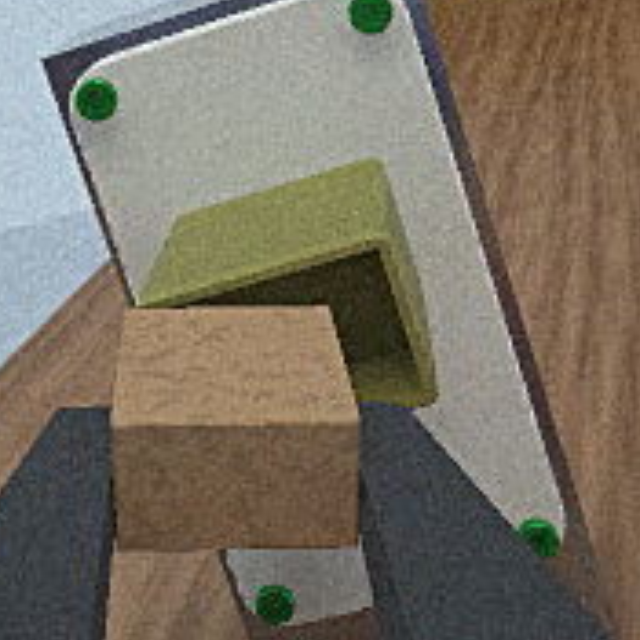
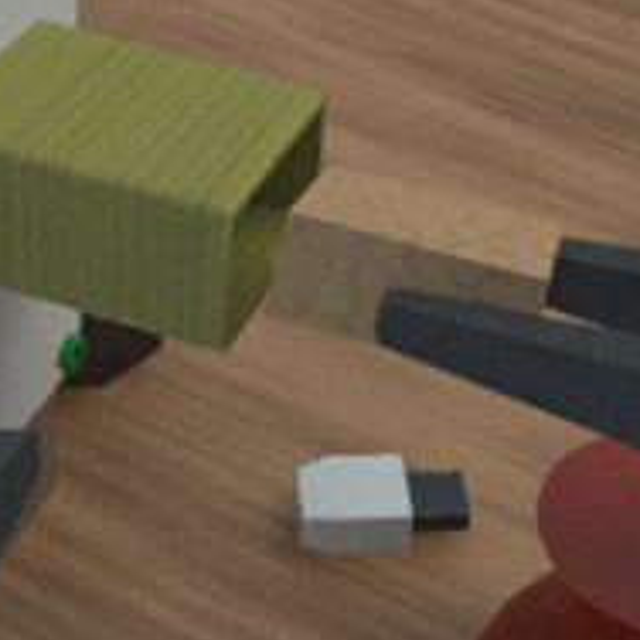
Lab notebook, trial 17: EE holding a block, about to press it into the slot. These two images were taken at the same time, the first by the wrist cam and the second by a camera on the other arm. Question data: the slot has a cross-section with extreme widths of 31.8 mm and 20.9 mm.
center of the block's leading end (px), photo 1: (227, 361)
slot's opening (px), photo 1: (284, 354)
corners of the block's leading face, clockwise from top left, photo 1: (124, 308), (328, 305), (327, 412), (127, 415)
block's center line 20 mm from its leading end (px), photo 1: (231, 427)
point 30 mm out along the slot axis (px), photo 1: (272, 448)
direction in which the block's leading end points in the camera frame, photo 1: [0.00, -0.24, 0.97]
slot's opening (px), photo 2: (278, 219)
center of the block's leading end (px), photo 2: (298, 235)
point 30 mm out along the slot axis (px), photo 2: (480, 274)
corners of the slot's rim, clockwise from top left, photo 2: (323, 104), (314, 220), (228, 342), (235, 217)
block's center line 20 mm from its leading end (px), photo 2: (440, 273)
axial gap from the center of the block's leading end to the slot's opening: 5.5 mm
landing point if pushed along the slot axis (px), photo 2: (261, 225)
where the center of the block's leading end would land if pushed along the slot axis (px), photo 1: (230, 346)
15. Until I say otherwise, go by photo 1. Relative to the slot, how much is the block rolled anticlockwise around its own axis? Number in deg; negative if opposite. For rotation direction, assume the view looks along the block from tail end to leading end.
-18
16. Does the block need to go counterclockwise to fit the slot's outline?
Yes
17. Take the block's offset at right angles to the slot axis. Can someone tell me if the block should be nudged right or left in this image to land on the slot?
It should be nudged right.
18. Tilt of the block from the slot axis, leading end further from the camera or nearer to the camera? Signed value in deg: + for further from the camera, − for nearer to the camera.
-1
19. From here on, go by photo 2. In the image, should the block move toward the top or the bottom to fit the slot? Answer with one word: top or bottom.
top
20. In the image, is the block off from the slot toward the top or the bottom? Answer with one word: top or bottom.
bottom
